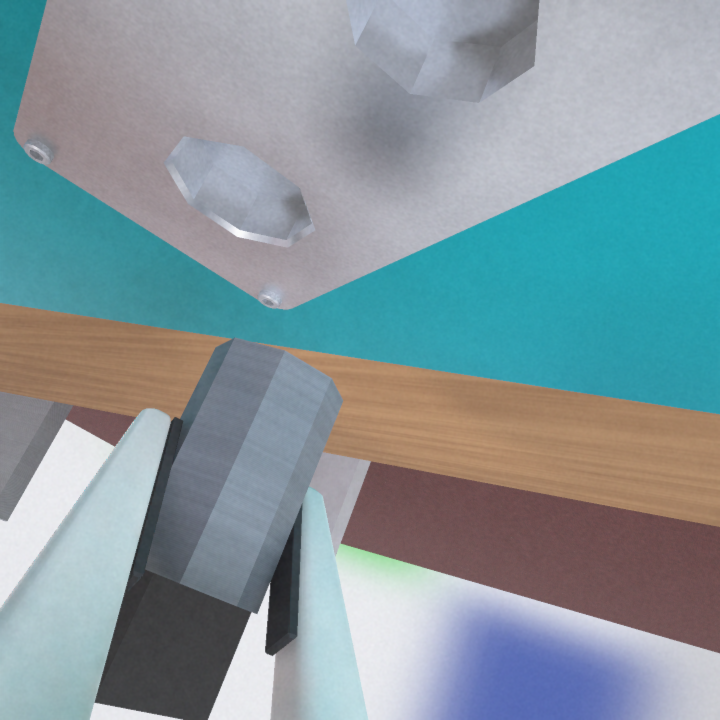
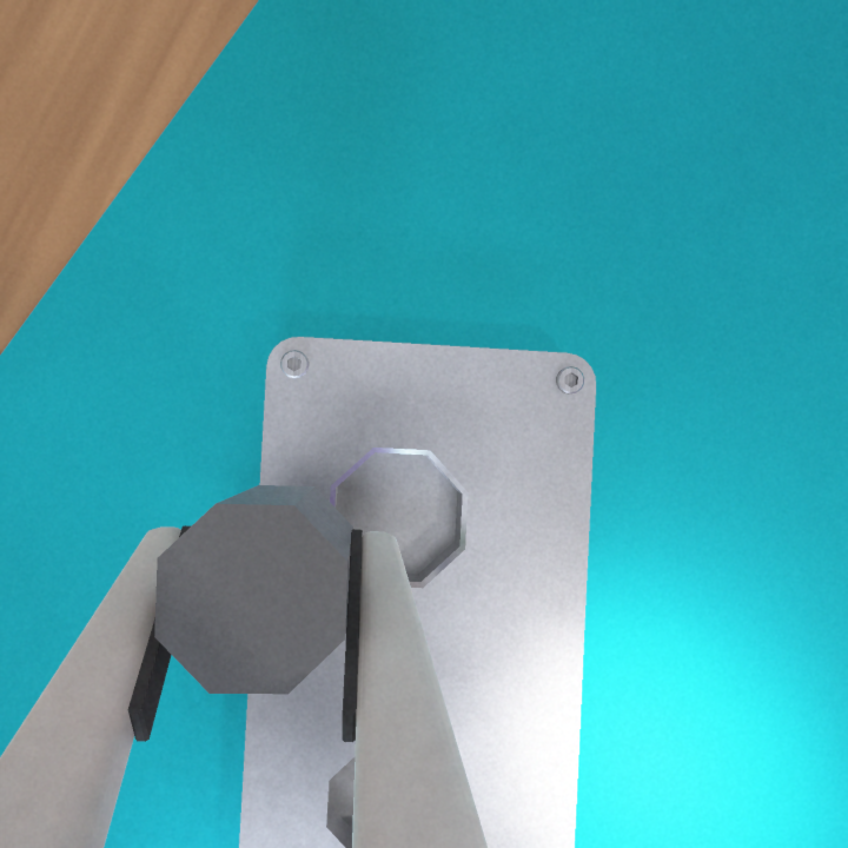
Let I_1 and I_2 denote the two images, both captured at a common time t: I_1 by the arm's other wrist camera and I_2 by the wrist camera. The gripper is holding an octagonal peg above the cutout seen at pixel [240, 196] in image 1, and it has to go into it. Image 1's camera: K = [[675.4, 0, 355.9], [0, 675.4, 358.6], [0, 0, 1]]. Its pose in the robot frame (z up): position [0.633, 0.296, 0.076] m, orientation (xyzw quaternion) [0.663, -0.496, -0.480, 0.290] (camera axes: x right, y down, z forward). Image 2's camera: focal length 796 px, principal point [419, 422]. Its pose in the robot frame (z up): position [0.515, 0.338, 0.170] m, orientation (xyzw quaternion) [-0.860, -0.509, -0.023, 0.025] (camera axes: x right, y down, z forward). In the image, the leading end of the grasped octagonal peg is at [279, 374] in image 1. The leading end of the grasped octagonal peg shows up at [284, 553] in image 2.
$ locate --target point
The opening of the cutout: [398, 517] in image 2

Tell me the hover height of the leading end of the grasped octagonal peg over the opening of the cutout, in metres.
0.0265 m
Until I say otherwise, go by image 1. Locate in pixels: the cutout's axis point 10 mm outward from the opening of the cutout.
[216, 241]
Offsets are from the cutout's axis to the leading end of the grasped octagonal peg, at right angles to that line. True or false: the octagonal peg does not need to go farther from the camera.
True
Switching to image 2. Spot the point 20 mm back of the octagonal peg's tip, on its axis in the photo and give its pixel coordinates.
[269, 574]
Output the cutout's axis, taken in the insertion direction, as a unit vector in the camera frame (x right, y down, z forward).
[-0.07, 0.02, 1.00]
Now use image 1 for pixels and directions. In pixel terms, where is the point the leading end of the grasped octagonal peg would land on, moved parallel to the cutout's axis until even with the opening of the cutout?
[335, 250]
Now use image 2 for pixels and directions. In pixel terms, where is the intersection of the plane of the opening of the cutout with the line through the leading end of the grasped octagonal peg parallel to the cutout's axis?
[298, 533]
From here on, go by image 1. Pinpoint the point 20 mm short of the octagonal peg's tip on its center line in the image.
[231, 482]
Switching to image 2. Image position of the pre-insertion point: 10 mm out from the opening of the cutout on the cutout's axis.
[400, 523]
